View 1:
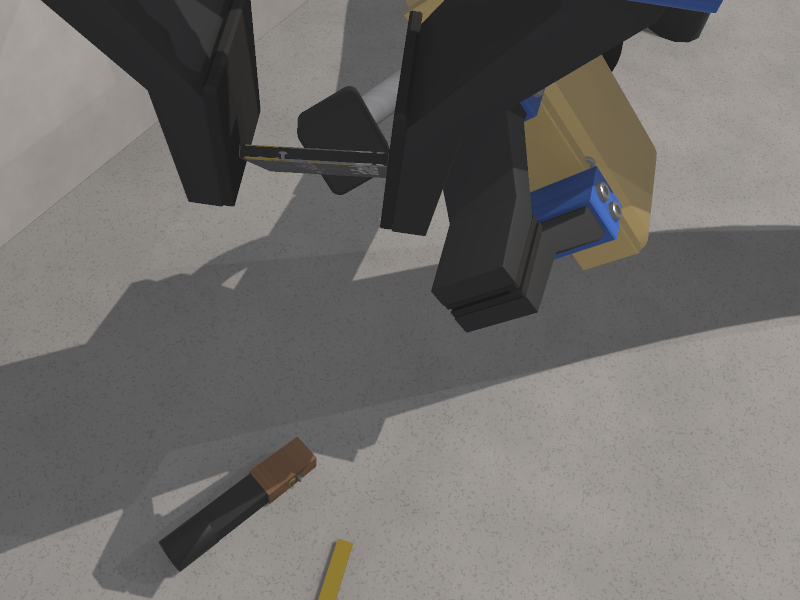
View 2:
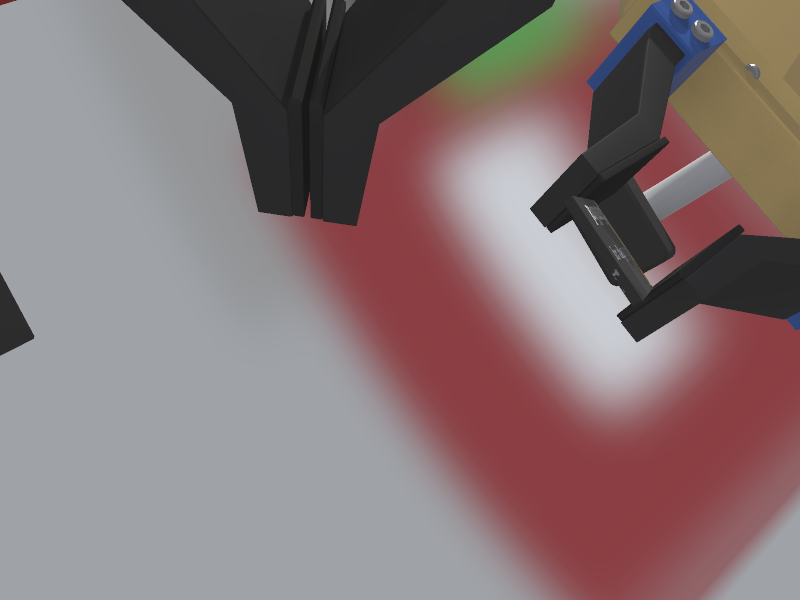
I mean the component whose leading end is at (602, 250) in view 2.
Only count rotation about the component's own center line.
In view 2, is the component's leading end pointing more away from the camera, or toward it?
Toward

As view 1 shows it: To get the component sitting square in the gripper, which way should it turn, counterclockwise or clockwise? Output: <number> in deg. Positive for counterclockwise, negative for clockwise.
-5

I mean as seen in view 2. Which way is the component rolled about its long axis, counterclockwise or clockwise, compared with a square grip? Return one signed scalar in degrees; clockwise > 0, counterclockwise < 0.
5

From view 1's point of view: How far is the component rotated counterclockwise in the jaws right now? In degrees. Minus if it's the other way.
5
